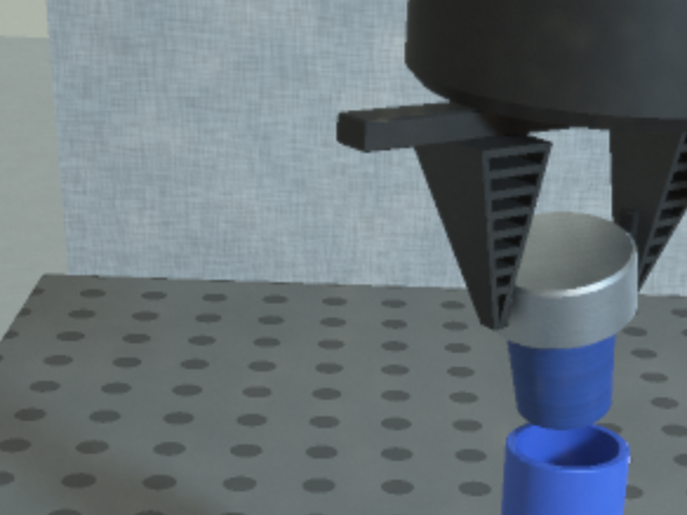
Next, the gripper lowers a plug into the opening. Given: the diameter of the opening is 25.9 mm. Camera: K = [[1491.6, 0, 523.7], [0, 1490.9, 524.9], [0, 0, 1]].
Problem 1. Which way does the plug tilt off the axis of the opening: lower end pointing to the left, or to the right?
Right

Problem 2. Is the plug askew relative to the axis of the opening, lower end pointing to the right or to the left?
Right

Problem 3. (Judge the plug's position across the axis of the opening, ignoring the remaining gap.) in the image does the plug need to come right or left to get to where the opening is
right

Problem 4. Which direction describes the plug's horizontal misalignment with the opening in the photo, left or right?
Left

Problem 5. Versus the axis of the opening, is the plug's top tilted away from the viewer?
No

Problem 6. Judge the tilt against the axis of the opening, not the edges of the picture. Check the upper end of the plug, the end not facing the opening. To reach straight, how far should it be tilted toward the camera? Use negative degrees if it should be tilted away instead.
-14°

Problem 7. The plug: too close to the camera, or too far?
Too far
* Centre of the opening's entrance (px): (567, 444)
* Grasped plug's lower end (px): (564, 400)
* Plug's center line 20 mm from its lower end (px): (560, 331)
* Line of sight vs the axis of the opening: 66°
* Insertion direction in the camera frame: [-0.06, 0.88, 0.46]
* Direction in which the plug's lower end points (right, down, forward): [0.06, 0.75, 0.66]
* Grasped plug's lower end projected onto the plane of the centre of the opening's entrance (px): (560, 439)
